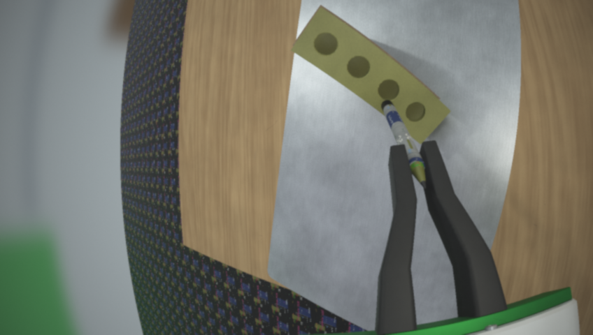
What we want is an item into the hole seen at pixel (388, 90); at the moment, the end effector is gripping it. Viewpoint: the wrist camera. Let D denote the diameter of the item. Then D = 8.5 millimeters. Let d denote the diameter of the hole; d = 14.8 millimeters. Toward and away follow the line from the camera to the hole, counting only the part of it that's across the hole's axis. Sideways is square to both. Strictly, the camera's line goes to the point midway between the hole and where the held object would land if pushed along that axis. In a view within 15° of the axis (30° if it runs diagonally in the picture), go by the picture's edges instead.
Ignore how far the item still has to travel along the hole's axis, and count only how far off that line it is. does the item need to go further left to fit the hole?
no

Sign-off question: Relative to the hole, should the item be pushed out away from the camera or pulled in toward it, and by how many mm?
In toward the camera, 8.2 mm

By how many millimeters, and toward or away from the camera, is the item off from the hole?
8.2 mm away from the camera.

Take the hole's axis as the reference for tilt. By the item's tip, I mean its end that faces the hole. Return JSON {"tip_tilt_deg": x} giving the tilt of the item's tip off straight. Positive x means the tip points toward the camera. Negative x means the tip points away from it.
{"tip_tilt_deg": 3}
